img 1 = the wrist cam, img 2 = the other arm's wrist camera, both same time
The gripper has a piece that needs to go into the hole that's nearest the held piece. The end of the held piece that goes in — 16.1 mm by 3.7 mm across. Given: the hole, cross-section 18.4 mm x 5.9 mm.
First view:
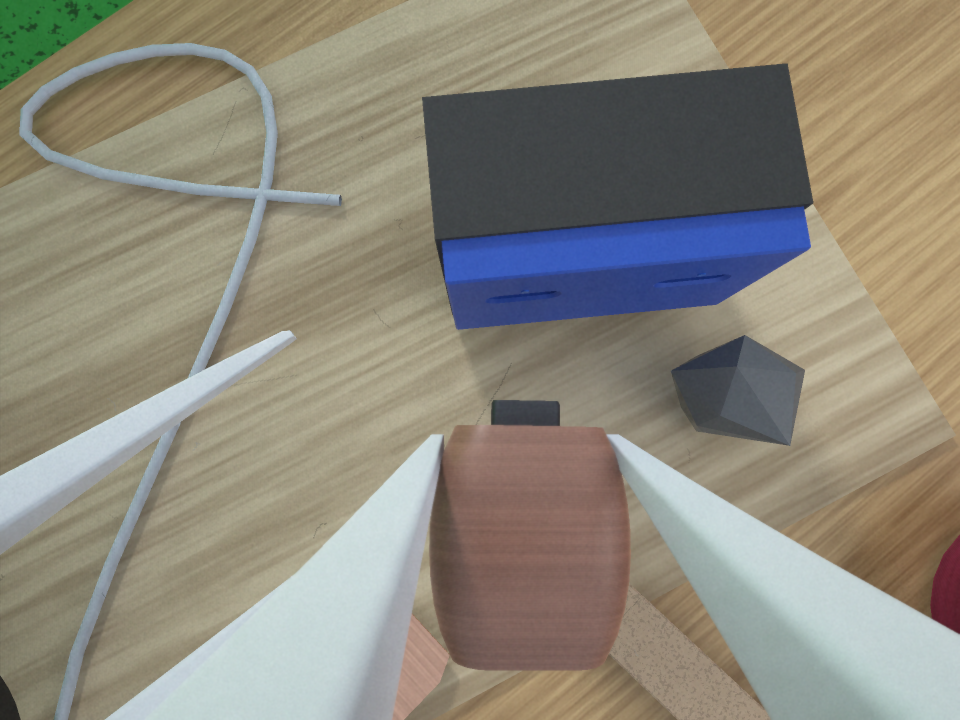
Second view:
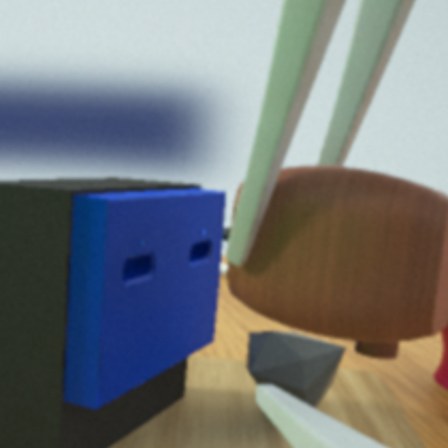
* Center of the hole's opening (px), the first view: (523, 297)
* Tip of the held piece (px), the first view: (525, 400)
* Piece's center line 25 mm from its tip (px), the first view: (525, 510)
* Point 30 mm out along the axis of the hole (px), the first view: (535, 411)
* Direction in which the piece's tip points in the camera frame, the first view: [0.02, -0.99, 0.14]
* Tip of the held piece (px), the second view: (236, 233)
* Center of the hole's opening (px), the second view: (140, 268)
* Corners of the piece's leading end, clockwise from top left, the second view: (223, 227), (249, 226), (247, 240), (222, 241)
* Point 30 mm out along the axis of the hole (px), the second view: (243, 283)
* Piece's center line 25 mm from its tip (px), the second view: (330, 247)
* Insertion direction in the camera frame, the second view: [-0.84, -0.15, 0.52]
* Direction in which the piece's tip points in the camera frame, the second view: [-0.78, -0.17, 0.61]
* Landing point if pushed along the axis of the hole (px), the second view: (137, 222)
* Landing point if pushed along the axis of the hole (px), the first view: (513, 285)
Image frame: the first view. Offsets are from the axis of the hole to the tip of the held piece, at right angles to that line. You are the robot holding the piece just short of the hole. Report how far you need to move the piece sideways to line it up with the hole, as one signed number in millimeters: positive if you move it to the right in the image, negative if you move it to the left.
+2.2 mm
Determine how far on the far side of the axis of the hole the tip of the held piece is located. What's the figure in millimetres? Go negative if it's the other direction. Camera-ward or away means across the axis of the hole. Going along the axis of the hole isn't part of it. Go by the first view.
-13.2
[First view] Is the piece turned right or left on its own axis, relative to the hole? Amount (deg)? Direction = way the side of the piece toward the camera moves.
3° right
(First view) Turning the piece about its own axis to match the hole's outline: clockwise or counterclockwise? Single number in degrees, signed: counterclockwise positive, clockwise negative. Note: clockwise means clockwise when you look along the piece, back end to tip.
3
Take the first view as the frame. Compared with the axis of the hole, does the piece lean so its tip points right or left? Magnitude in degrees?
6° right
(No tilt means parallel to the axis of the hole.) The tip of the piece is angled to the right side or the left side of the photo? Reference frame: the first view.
It is angled to the right side.
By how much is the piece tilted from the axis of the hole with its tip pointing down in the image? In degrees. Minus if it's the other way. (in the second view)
-1
